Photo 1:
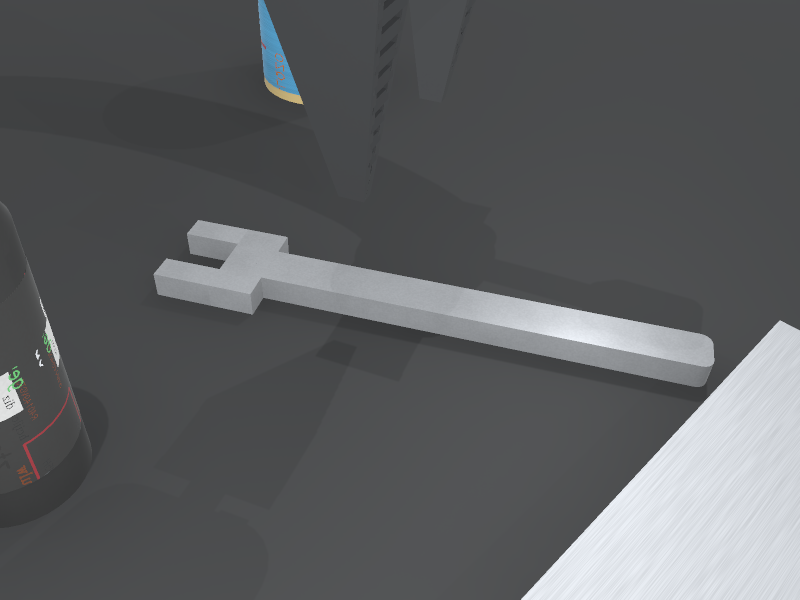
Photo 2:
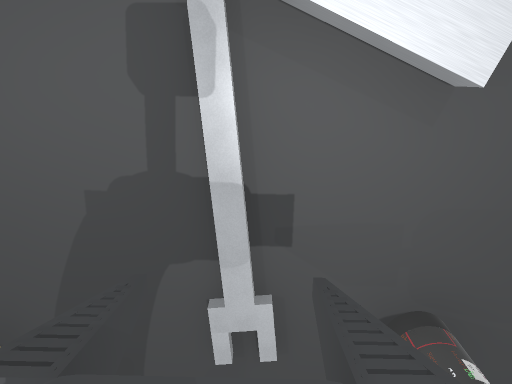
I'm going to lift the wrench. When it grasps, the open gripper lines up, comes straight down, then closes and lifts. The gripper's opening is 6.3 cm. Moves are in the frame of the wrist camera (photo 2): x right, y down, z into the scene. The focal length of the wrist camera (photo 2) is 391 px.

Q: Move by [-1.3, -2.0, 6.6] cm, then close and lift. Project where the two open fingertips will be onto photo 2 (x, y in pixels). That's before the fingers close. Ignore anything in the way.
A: [156, 219] and [270, 221]

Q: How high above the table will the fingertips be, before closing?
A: 0.5 cm

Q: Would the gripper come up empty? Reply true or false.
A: false

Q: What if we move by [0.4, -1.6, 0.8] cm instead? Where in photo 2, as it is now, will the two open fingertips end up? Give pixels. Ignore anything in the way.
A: [163, 239] and [320, 242]

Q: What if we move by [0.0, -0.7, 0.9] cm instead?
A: [153, 260] and [309, 264]

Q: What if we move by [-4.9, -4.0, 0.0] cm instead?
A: [19, 179] and [184, 182]
